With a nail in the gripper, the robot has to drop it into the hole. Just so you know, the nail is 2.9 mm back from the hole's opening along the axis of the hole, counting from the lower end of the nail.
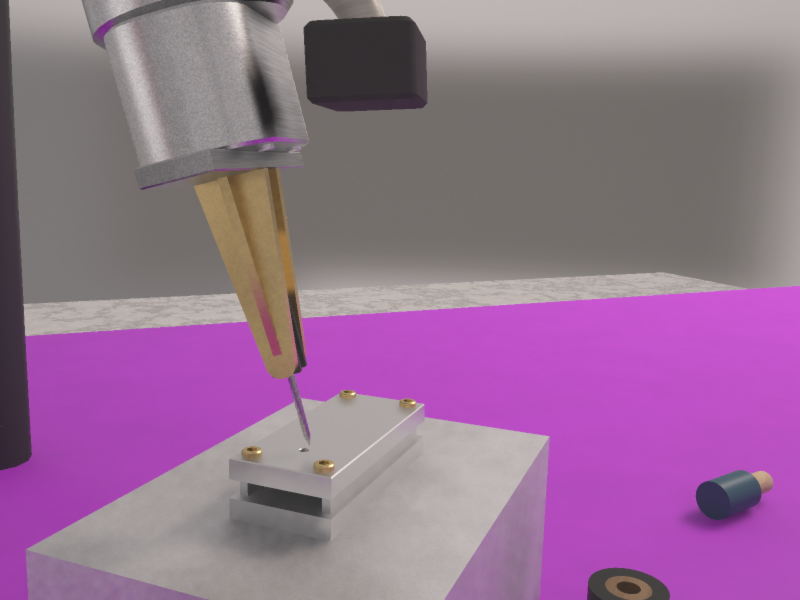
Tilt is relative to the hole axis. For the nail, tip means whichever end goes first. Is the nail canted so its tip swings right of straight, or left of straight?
Right

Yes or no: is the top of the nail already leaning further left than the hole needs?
yes

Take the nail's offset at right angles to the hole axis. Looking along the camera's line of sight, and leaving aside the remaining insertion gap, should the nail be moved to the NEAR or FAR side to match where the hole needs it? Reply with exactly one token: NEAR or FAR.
FAR

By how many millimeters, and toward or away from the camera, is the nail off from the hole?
3 mm toward the camera.

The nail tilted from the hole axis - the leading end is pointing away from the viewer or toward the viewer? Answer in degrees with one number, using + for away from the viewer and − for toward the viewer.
-4
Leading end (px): (309, 445)
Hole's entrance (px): (304, 450)
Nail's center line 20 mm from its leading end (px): (294, 389)
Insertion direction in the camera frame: [-0.03, 0.98, 0.17]
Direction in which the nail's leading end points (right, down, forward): [0.24, 0.96, 0.14]
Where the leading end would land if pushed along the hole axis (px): (309, 453)
